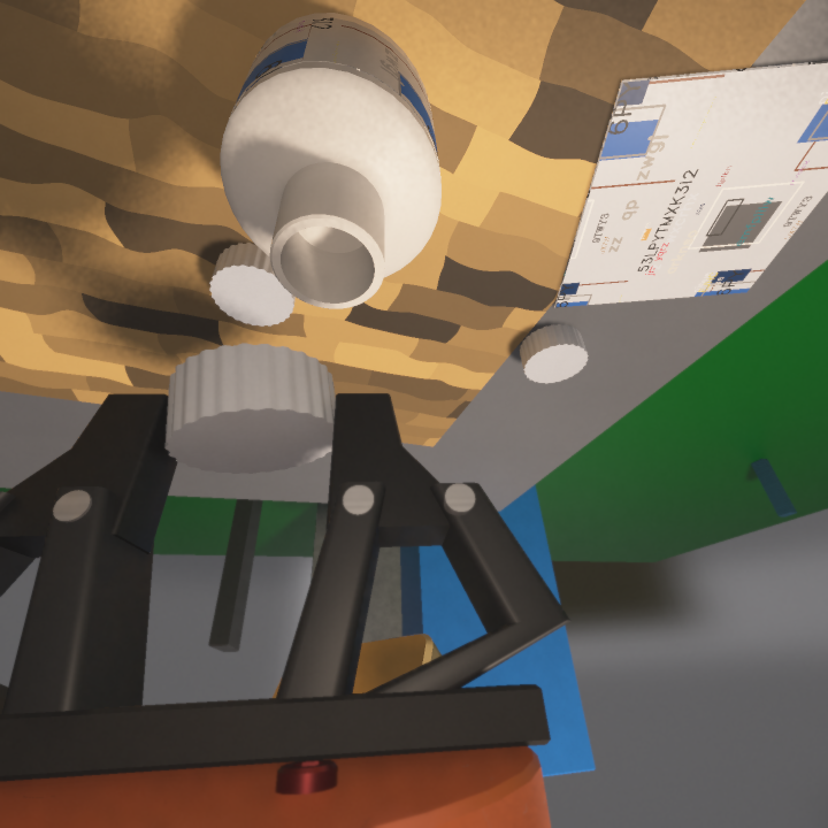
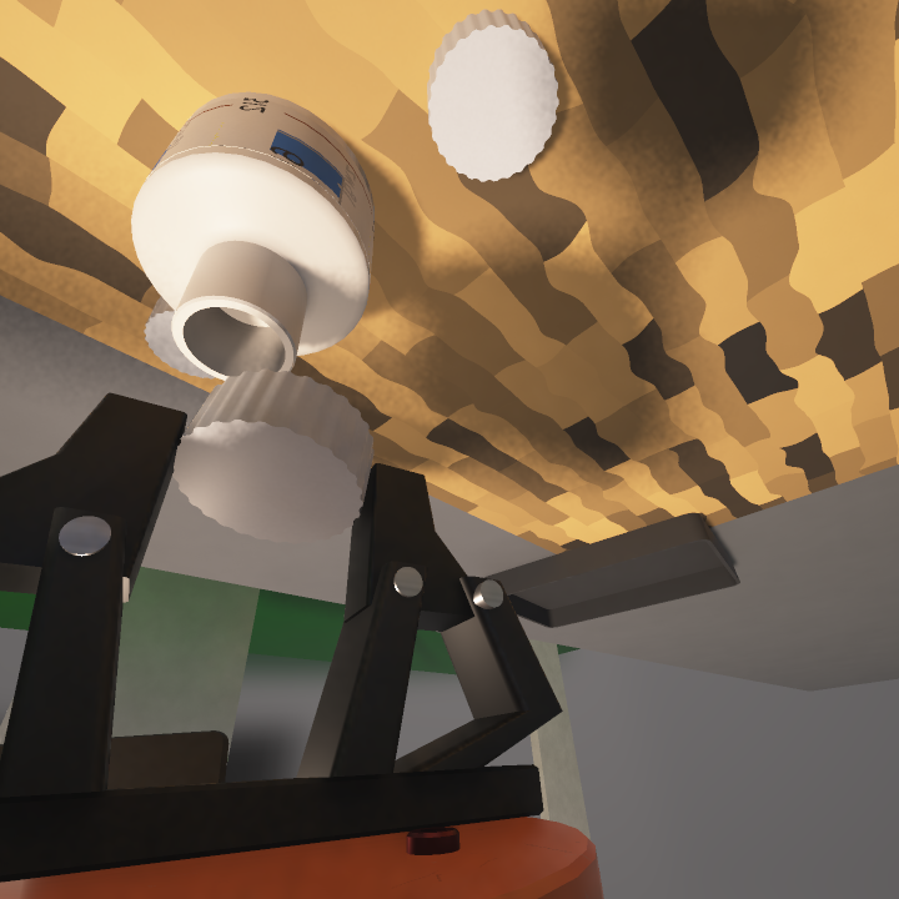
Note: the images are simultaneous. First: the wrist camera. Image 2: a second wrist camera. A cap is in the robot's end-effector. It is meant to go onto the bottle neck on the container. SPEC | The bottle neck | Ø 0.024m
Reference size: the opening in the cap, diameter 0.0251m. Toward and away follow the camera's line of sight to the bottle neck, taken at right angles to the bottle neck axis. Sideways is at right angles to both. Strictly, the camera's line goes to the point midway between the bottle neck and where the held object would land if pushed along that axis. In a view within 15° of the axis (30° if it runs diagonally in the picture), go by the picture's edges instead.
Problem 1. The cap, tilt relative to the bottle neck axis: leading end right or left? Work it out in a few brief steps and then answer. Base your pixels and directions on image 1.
Leading end at (256, 388)
10 mm back along its center line: (258, 435)
If it were straight, that would be at (248, 433)
The difference has a component of 10.8 px right
At about 5.86 px/mm, that's 10.8 / 5.86 = 1.8 mm
Its back end leans asin(1.8 / 10) = 10° that way, so its leading end points left
Answer: left
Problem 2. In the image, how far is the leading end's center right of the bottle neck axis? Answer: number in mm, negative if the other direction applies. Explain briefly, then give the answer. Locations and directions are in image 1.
Leading end at (256, 388), bottle neck at (328, 268)
Gap along the axis ≈ 25.5 mm
Pushed straight on, it lands at (275, 297)
Its miss has a component of 48.7 px left
Scale that way ≈ 4.79 px/mm
Offset = 48.7 / 4.79 = 10.2 mm
Answer: -10.2
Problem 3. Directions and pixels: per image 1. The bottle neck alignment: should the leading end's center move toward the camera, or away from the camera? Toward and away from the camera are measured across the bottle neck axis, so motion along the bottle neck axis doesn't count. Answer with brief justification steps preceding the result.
Image 1: leading end at (256, 388), bottle neck at (328, 268)
Image 2: leading end at (291, 438), bottle neck at (236, 346)
Let g be the gap along the axis, d the offset away from image 1's camera, and s the offset to the right in image 1
s ≈ -10.1 mm
In image 1 it looks 24.2 mm out along the axis: 0.63 g + 0.77 d + 0.07 s = 24.2
In image 2 it looks 12.1 mm out along the axis: 0.71 g - 0.68 d - 0.17 s = 12.1
Solving: g = 25.6 mm, d = 11.4 mm
Answer: toward
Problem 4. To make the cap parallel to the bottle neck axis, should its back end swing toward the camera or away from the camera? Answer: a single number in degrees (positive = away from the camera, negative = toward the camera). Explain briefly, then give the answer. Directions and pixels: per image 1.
Leading end at (256, 388)
10 mm back along its center line: (258, 435)
If it were straight, that would be at (248, 433)
The difference has a component of 1.6 px away from the camera
At about 2.59 px/mm, that's 1.6 / 2.59 = 0.6 mm
Its back end leans asin(0.6 / 10) = 3° that way, so its leading end points toward the camera
Answer: -3
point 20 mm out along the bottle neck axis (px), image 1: (321, 339)
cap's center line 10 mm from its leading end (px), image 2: (274, 480)
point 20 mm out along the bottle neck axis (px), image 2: (212, 420)
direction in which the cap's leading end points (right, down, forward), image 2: [0.02, -0.71, 0.71]
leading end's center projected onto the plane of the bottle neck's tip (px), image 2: (309, 342)
